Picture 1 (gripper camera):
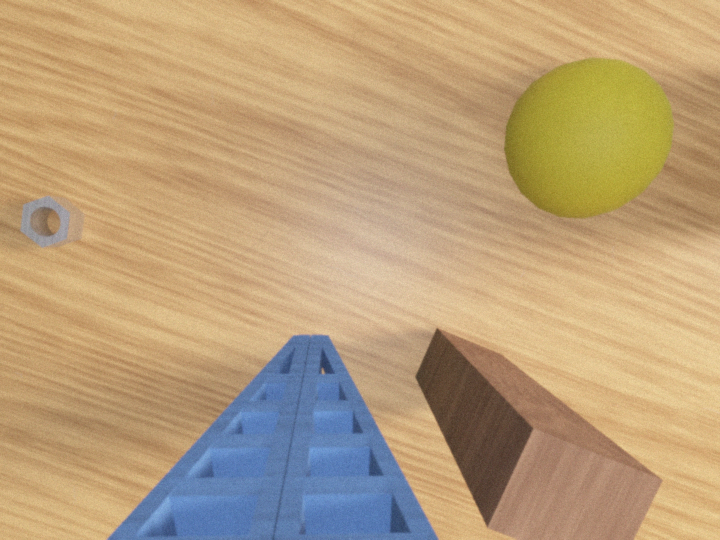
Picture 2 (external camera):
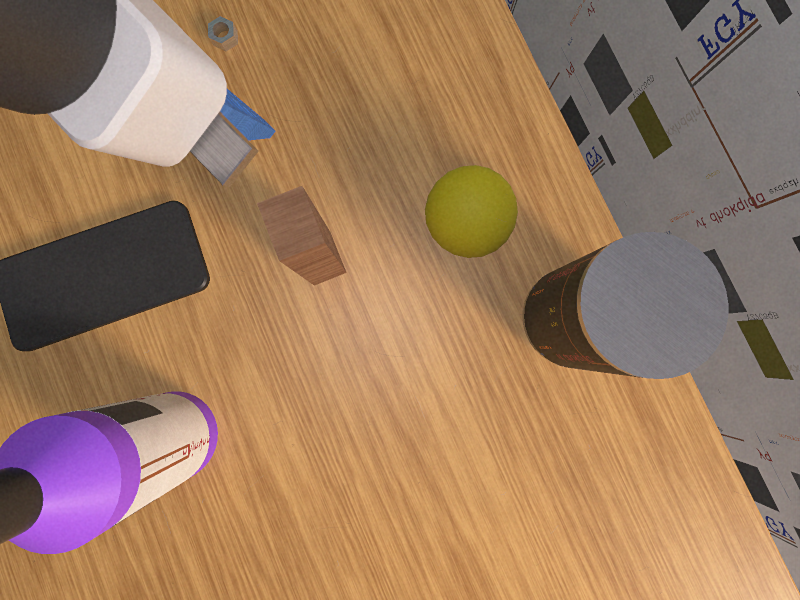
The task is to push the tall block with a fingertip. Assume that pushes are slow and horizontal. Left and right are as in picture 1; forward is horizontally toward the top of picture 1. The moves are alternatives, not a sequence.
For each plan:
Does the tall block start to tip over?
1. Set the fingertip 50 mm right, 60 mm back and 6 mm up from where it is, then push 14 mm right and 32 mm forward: Yes.
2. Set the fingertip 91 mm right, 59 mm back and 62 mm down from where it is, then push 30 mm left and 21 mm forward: No.
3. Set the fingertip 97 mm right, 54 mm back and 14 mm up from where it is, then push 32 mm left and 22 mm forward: Yes.
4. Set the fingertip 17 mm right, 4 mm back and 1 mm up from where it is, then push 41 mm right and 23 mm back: Yes.
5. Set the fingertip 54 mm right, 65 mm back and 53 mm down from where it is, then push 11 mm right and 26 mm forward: No.
